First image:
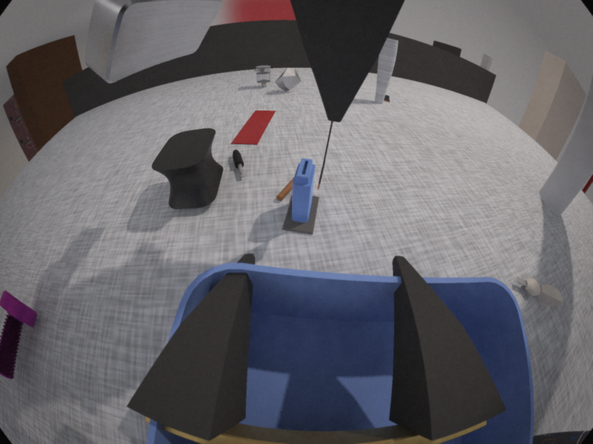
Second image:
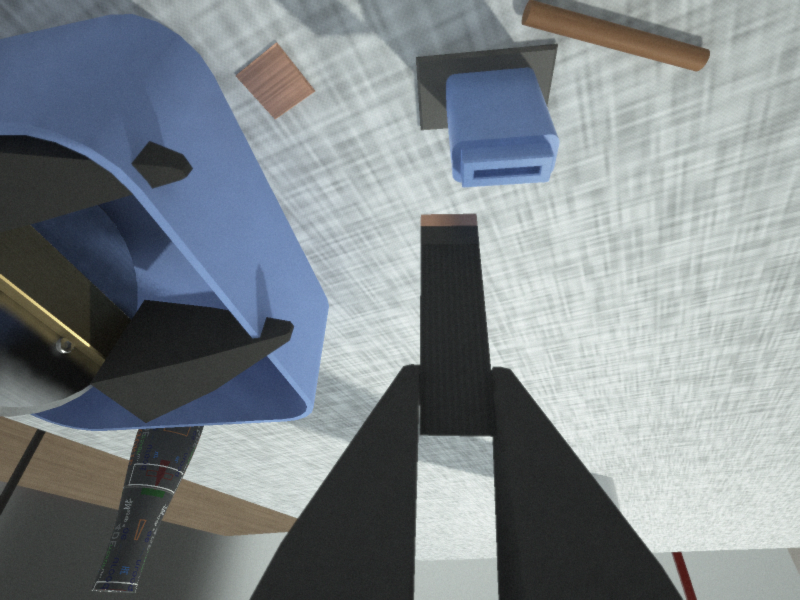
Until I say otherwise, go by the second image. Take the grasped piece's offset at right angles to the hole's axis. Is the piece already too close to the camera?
No

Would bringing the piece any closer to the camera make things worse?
No

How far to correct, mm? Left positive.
-14.8 mm

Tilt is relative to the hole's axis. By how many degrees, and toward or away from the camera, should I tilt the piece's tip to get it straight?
3 degrees, away from the camera.

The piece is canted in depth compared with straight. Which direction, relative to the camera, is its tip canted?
Toward the camera

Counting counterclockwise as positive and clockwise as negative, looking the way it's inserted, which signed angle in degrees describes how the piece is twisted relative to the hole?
-3°

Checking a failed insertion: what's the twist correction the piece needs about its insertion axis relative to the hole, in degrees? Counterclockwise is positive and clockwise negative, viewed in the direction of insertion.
3°

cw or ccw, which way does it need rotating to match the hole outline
ccw
